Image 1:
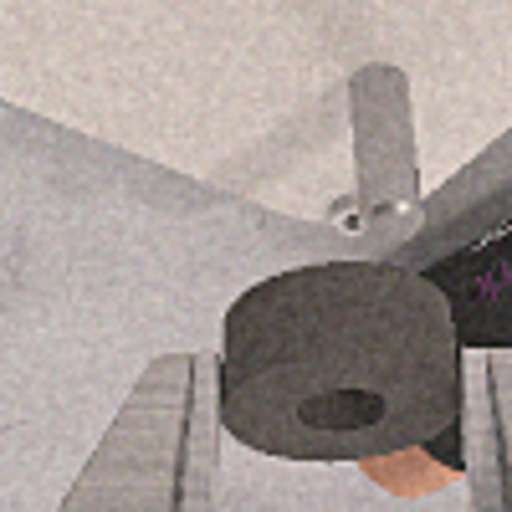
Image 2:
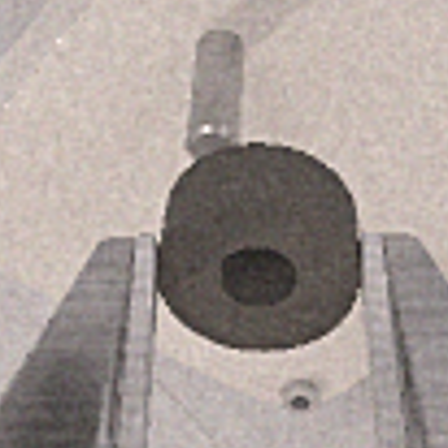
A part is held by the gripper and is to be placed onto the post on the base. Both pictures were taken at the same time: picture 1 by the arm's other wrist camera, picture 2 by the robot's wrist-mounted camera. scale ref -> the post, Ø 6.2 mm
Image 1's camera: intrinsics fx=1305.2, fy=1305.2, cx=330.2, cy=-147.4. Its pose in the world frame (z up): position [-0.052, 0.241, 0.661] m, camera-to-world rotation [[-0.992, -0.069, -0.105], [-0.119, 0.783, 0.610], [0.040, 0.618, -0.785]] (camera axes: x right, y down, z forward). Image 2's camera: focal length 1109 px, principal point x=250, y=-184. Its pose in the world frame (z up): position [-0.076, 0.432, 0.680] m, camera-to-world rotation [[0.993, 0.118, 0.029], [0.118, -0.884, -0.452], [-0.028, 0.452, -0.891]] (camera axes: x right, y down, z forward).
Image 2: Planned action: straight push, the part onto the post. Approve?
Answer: Not yet. Swing the part's rear end 4° further from the camera, pivoting on its leading end. Shift the part 5.6 mm to the left. Then guide it straight on.
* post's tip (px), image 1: x=392, y=227
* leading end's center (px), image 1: x=336, y=319
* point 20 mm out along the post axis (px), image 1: x=411, y=435
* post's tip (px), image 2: x=212, y=150
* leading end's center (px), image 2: x=261, y=217
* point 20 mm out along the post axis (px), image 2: x=200, y=301
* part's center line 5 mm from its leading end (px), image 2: x=259, y=253
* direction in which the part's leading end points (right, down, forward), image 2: [0.05, -0.38, 0.92]
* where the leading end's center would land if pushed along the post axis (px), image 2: x=262, y=152
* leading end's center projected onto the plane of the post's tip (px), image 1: x=331, y=228
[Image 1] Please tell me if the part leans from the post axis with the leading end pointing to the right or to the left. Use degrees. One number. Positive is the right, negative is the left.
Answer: -1
